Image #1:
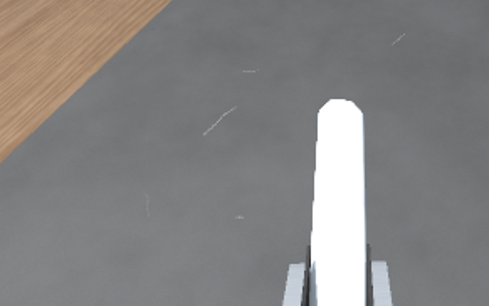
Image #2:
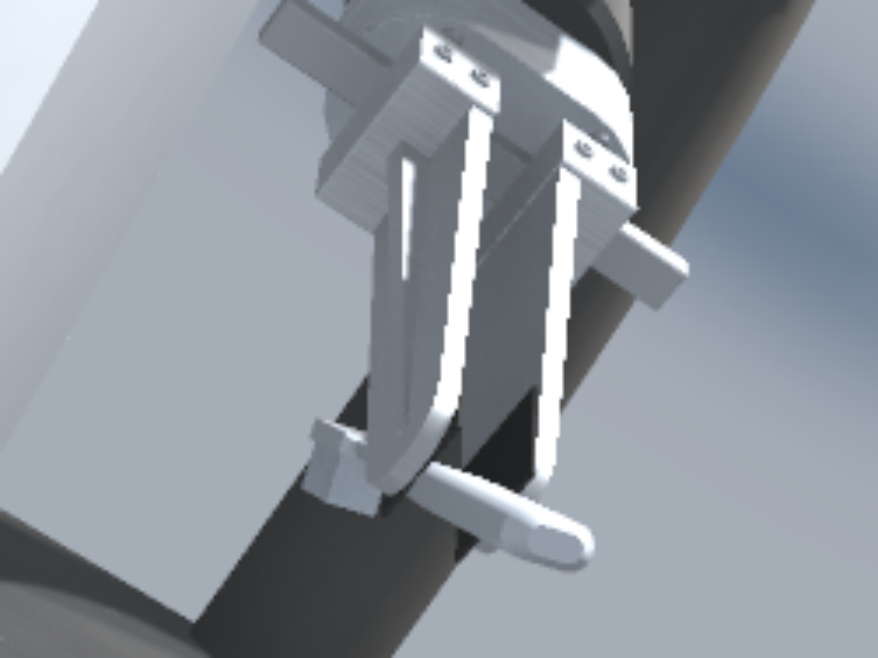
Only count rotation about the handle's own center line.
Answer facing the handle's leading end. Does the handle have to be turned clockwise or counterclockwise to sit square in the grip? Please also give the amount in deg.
clockwise, 14 deg

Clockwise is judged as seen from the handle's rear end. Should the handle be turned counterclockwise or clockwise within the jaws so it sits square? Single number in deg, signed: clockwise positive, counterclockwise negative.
-14

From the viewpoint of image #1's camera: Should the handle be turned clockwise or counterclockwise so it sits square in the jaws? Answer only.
counterclockwise

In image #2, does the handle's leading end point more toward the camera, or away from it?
toward

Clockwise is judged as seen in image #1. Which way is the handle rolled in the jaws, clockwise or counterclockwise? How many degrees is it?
clockwise, 14 deg
